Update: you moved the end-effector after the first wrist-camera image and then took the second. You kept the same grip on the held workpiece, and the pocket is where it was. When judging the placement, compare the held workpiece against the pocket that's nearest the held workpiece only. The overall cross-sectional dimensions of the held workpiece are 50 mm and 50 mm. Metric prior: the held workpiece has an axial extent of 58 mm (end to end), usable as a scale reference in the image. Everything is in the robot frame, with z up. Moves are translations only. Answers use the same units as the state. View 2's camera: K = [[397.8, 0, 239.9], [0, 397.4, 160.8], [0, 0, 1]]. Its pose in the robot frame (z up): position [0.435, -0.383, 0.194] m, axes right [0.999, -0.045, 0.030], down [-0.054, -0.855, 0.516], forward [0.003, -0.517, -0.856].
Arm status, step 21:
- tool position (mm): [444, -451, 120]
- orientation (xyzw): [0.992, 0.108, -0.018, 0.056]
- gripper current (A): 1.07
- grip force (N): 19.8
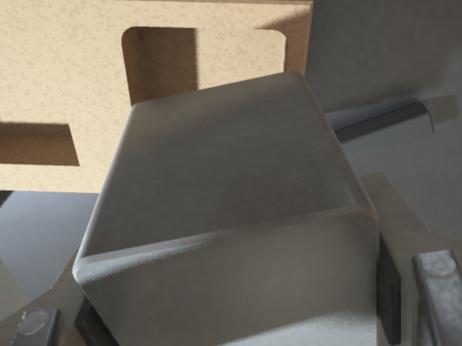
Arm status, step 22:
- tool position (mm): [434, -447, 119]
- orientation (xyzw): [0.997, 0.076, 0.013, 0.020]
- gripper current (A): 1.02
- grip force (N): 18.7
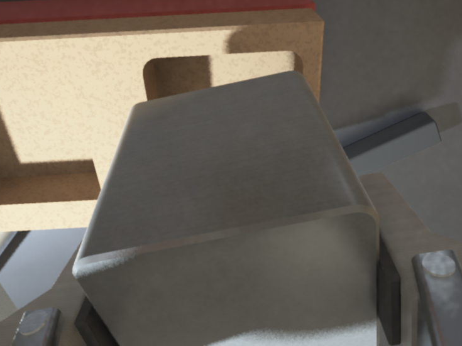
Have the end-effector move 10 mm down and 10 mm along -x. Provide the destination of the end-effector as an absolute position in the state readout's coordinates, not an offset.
[424, -447, 109]
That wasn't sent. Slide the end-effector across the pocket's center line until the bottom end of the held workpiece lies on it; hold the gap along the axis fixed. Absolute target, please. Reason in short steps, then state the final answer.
Now at [434, -447, 119]
Move by [-2, 0, 0]
x: 434 - 2 = 432
y: -447 + 0 = -447
z: 119 + 0 = 119
Final answer: [432, -447, 119]
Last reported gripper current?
1.02 A
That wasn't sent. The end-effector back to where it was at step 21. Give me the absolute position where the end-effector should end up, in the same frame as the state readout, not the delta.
[444, -451, 120]
